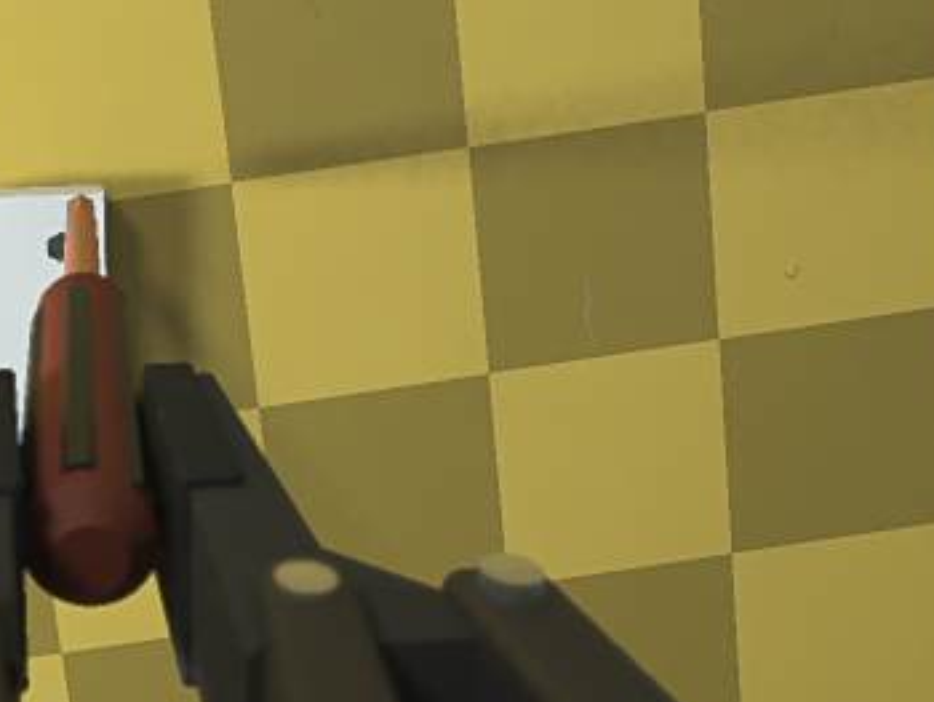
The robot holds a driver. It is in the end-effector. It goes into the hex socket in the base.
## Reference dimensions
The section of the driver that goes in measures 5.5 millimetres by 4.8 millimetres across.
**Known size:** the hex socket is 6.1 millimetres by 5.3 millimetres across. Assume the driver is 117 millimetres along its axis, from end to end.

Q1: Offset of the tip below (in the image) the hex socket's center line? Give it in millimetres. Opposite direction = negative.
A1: -9.2
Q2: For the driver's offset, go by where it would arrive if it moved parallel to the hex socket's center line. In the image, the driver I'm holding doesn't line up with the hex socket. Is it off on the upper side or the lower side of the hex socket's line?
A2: upper
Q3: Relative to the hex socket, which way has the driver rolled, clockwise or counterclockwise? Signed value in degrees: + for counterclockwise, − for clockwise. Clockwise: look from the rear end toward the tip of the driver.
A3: 0
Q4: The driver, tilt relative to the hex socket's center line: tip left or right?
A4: Right
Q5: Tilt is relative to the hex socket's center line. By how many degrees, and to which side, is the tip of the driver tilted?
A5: 4° to the right
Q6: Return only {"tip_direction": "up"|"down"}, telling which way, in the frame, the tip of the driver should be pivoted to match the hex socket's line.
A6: {"tip_direction": "down"}
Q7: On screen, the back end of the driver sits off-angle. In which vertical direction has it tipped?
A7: Down
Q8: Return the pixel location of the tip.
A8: (80, 207)
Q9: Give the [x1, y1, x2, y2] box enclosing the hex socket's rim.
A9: [48, 233, 76, 262]
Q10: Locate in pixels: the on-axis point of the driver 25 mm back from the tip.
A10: (81, 250)
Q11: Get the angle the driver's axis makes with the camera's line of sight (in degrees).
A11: 16
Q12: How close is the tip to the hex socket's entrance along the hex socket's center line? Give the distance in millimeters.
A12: 6.7 mm
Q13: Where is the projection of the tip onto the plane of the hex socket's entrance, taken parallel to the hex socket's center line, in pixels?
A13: (77, 199)
